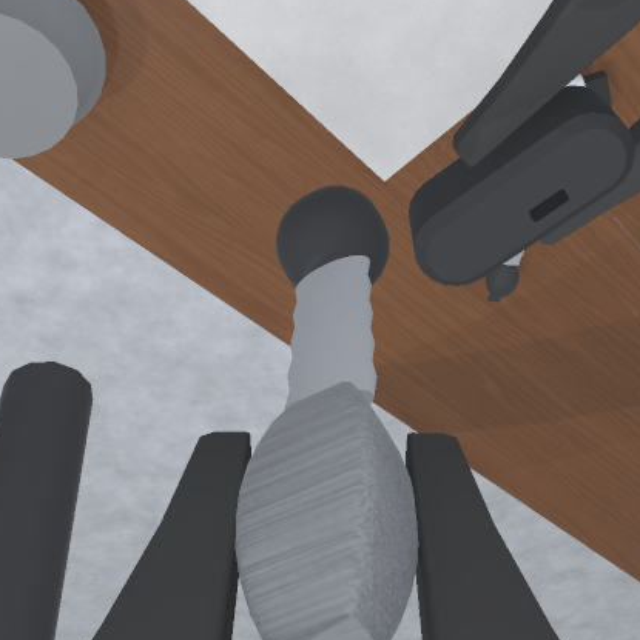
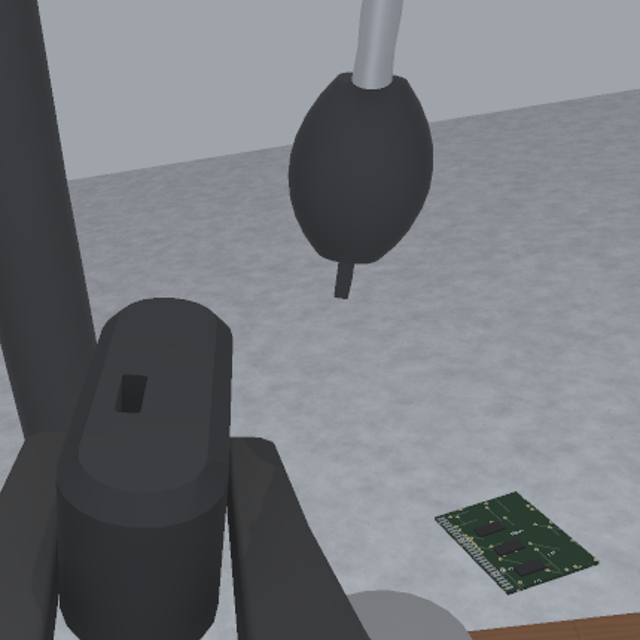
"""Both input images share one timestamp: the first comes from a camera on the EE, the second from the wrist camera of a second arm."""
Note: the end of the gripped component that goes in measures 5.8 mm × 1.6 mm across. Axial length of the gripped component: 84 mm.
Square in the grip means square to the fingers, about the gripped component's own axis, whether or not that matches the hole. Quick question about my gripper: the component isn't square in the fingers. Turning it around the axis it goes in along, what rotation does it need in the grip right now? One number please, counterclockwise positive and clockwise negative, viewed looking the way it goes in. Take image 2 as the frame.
-29°
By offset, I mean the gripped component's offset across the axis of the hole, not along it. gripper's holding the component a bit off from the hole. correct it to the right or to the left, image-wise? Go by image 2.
to the left
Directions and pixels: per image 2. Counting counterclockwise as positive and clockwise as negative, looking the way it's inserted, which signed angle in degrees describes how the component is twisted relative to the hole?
-11°
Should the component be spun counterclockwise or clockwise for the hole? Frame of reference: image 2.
Counterclockwise
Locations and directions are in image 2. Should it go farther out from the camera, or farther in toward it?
Farther in toward the camera, 26.9 mm.
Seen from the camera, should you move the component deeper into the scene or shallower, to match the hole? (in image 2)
Shallower
